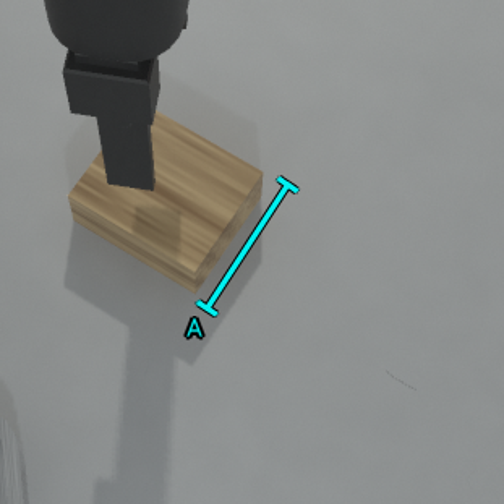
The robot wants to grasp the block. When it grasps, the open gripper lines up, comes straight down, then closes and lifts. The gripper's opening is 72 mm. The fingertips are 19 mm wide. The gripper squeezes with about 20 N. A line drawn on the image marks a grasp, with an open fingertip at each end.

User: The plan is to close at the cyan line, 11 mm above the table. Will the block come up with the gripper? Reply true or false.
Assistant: false
